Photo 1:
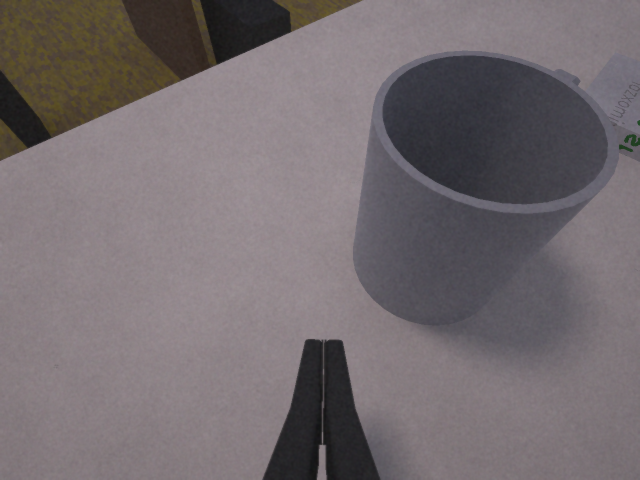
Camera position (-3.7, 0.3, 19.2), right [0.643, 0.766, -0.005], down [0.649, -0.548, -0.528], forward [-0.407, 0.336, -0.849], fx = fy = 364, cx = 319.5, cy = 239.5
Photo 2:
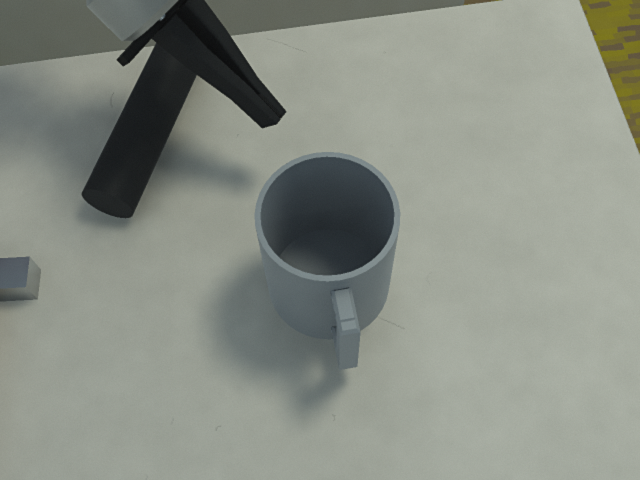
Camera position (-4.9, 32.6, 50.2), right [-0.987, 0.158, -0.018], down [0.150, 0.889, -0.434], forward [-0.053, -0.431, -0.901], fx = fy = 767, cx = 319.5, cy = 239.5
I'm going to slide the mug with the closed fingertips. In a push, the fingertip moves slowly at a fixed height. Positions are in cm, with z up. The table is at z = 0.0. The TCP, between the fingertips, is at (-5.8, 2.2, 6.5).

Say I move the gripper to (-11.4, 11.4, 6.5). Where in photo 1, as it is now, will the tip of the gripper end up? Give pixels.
(395, 150)

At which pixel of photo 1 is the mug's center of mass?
(451, 207)

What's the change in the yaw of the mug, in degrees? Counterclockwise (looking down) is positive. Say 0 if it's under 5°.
-41

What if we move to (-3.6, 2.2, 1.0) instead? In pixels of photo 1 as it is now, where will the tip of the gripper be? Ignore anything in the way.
(356, 436)

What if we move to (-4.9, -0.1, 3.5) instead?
(293, 445)

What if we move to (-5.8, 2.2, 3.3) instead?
(323, 385)
